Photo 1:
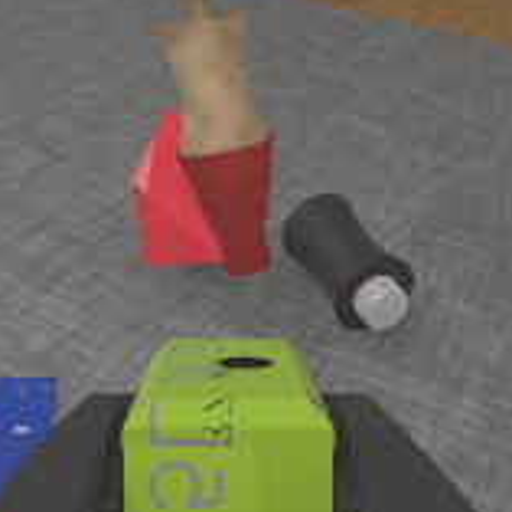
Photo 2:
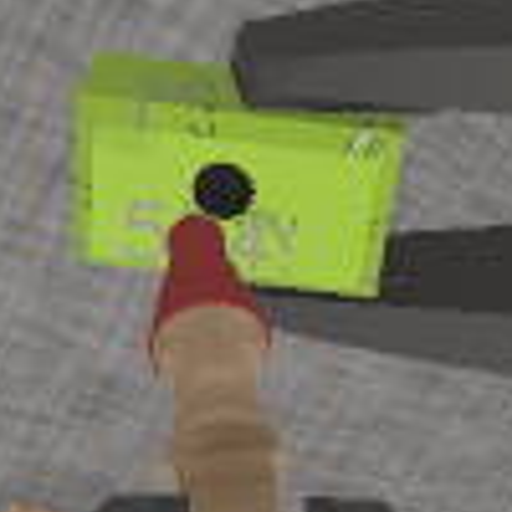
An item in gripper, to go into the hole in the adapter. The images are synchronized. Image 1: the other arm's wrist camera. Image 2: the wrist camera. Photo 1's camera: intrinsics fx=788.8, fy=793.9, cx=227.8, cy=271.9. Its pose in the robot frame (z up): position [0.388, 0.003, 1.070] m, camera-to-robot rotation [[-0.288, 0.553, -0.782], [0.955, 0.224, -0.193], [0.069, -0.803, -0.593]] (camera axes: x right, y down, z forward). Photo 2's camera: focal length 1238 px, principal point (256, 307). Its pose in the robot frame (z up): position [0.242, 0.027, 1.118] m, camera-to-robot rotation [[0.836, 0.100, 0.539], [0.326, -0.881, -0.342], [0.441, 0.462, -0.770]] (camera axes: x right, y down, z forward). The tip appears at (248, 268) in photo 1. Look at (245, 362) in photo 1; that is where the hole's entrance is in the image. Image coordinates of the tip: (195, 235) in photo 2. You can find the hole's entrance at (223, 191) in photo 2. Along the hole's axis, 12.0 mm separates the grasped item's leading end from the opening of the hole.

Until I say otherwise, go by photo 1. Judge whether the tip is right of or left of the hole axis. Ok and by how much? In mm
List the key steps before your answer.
Tip at (248, 268), hole at (245, 362)
Gap along the axis ≈ 12.0 mm
Pushed straight in, it lands at (248, 359)
Its miss has a component of 3.2 px right
Scale that way ≈ 7.69 px/mm
Offset = 3.2 / 7.69 = 0.4 mm
Answer: right, 0.4 mm

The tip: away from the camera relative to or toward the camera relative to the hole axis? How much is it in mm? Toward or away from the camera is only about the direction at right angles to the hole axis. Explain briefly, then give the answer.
Photo 1: tip at (248, 268), hole at (245, 362)
Photo 2: tip at (195, 235), hole at (223, 191)
Let g be the gap along the axis, d the offset away from photo 1's camera, and s the offset to the right in photo 1
s ≈ 0.4 mm
In photo 1 it looks 12.1 mm out along the axis: 0.98 g + 0.22 d = 12.1
In photo 2 it looks -2.0 mm across the axis (right is positive): -1.0 d - 0.07 s = -2.0
Solving: g = 11.9 mm, d = 2.0 mm
Answer: away, 2.0 mm

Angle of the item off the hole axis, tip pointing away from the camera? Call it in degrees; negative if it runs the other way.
13
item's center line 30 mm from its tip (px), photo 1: (201, 29)
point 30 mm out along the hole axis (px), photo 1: (245, 125)
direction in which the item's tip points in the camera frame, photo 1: [0.19, 0.93, 0.32]
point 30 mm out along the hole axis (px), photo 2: (193, 333)
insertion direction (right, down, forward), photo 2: [0.07, -0.53, 0.84]
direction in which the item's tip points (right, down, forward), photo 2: [-0.12, -0.70, 0.71]
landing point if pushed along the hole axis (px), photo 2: (207, 185)
